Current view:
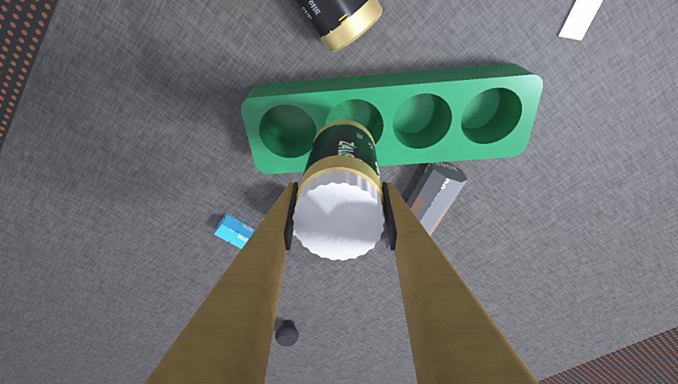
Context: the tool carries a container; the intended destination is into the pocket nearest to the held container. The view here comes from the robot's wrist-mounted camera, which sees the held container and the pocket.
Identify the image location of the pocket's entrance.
(354,127)
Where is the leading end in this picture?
(343,149)
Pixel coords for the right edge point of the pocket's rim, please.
(383,125)
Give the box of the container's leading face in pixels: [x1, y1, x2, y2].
[315, 121, 371, 174]
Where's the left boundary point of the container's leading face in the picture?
(316,150)
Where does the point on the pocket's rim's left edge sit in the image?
(325,129)
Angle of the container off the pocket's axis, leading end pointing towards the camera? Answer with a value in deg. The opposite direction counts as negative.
-7
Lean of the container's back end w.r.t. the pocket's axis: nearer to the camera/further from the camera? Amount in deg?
Nearer, 7°
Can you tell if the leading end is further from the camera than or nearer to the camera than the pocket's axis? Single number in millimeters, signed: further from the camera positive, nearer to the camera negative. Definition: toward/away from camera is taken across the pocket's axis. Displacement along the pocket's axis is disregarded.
3.8
